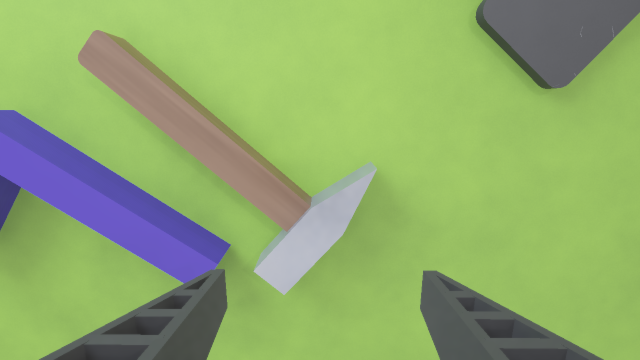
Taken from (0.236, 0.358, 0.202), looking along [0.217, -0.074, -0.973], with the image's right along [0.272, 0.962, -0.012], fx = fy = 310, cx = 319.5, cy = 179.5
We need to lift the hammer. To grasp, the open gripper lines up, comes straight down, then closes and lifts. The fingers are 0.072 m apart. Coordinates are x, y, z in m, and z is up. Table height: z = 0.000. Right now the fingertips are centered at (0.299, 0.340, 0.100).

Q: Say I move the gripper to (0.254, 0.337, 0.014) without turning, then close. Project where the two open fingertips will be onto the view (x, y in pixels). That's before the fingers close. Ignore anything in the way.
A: (240, 145) and (359, 145)

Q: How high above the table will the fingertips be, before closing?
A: 0.014 m

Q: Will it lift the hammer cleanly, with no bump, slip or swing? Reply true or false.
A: false
